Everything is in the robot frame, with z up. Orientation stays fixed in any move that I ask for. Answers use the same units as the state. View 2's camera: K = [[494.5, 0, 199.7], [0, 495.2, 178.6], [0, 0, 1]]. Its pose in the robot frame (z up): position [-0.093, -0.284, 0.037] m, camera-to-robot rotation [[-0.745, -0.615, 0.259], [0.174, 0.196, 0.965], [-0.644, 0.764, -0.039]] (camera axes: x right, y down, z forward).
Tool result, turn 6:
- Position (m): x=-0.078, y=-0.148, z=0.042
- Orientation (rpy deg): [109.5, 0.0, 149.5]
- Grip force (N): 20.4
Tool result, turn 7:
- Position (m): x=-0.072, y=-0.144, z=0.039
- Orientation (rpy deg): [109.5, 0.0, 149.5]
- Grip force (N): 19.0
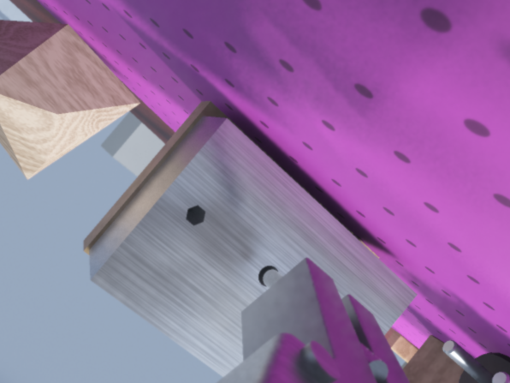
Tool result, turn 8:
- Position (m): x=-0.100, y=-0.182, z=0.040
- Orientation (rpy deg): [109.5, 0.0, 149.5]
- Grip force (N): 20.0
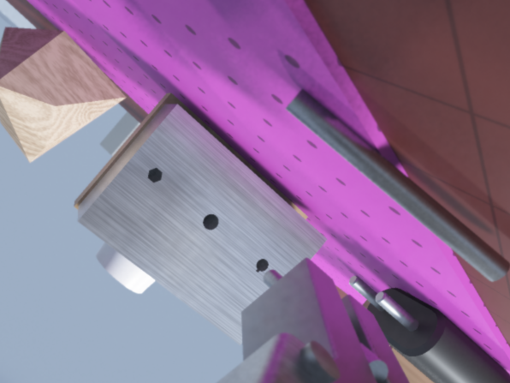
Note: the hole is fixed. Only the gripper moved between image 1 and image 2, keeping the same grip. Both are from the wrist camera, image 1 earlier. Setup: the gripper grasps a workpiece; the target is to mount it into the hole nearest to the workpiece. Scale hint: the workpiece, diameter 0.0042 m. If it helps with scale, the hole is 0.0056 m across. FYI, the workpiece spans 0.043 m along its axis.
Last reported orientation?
[109.5, 0.0, 149.5]
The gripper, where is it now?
x=-0.100, y=-0.182, z=0.040
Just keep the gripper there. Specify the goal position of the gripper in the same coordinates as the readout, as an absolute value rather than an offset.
x=-0.100, y=-0.182, z=0.040
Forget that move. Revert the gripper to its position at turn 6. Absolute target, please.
x=-0.078, y=-0.148, z=0.042
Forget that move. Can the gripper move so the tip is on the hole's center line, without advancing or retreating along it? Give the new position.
x=-0.099, y=-0.182, z=0.040
